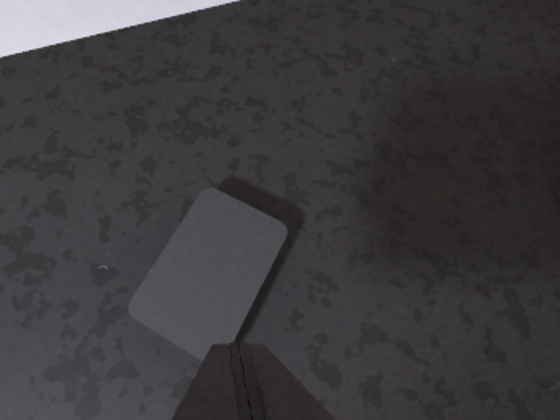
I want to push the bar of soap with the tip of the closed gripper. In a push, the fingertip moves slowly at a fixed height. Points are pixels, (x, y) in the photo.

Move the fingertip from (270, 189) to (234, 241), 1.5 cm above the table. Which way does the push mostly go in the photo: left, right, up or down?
down

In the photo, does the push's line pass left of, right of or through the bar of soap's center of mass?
Through it

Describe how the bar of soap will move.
It slides along with almost no turn.
